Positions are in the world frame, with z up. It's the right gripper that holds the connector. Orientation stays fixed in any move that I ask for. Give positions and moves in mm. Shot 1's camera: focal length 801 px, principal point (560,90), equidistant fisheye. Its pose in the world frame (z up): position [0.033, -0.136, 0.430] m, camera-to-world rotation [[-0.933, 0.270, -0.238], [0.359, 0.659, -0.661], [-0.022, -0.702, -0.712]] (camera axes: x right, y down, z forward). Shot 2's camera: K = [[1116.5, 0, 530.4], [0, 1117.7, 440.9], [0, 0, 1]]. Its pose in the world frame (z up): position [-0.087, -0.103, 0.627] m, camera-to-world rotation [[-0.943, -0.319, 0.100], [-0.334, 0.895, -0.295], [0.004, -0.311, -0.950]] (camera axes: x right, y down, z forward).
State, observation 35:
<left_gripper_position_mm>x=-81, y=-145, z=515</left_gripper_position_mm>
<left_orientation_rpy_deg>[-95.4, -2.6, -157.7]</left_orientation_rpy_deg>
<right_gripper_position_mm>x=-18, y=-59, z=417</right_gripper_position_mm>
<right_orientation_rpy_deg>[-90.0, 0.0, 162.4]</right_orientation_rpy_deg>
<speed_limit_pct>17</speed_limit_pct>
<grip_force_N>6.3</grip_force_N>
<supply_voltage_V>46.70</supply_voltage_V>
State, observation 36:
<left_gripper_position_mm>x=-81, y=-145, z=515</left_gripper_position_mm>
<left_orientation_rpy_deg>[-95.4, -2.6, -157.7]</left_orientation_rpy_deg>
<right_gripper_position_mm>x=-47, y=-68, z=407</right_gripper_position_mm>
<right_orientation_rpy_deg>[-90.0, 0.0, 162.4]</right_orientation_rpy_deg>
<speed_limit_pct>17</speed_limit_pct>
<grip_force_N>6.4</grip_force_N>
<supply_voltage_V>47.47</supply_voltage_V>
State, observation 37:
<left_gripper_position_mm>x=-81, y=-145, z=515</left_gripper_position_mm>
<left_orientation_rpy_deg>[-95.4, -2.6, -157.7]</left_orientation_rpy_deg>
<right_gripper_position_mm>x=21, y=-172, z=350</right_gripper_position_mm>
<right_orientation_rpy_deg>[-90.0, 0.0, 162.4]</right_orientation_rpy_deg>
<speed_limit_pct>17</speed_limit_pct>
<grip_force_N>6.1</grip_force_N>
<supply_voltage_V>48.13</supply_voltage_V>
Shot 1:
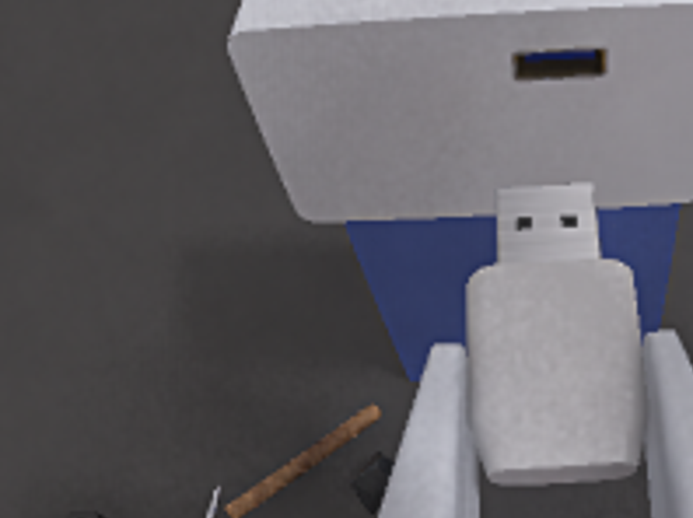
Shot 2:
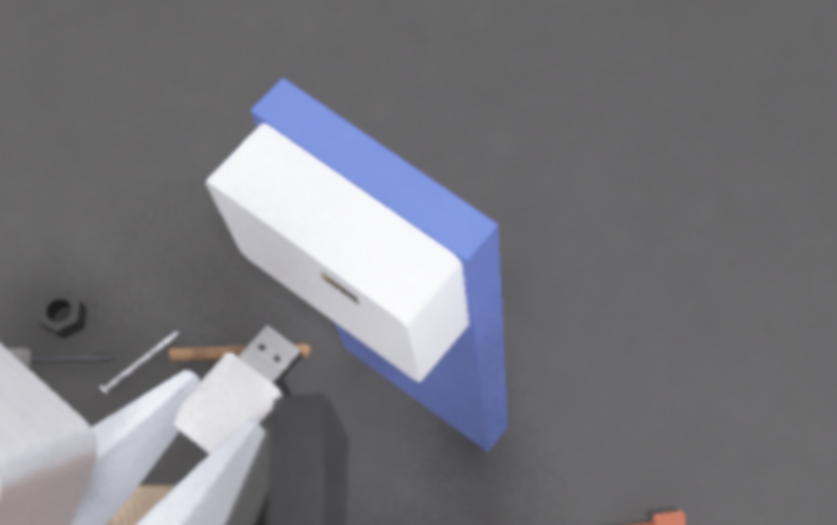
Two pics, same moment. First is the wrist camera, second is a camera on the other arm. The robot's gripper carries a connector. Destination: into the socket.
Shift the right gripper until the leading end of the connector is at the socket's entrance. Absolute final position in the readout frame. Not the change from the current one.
x=12, y=-190, z=354

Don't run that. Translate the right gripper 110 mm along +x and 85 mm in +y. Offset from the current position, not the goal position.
x=110, y=85, z=0
